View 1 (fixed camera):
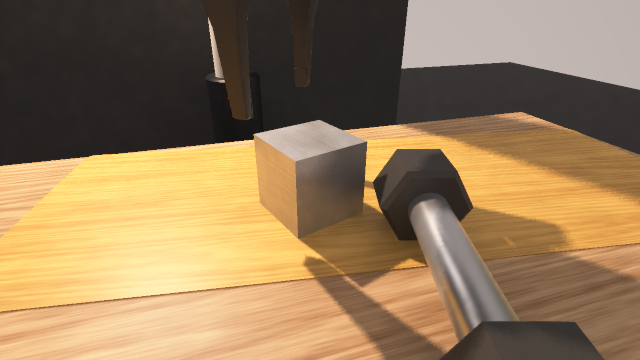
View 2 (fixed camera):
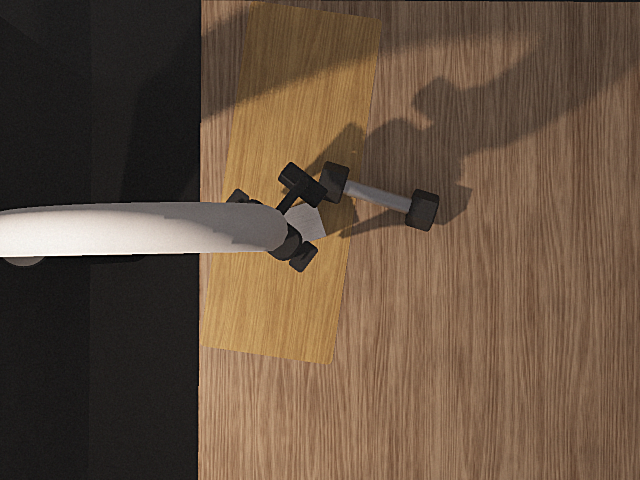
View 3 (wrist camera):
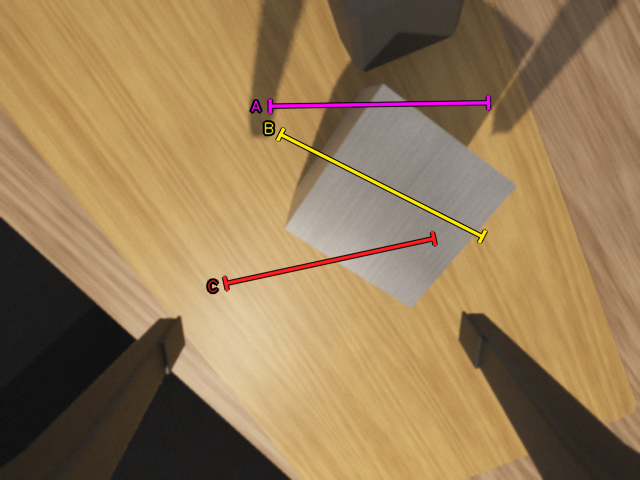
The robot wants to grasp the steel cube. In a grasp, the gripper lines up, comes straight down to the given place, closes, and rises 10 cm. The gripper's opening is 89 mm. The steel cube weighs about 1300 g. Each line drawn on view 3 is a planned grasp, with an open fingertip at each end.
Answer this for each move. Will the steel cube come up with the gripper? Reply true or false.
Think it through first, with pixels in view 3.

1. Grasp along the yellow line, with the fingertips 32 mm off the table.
Open fingertips: (280, 134) and (482, 236)
Way in: clear.
The fingers overlap it by 22 mm from their tips.
Width at the pads: 56 mm
Once gripped, the pads press on it about 5° from head-on.
Weight: about 1300 g
Center of mass: (385, 189), 1 mm horizontally from the middle of where it's gripped
The pads can hold that.
Answer: true
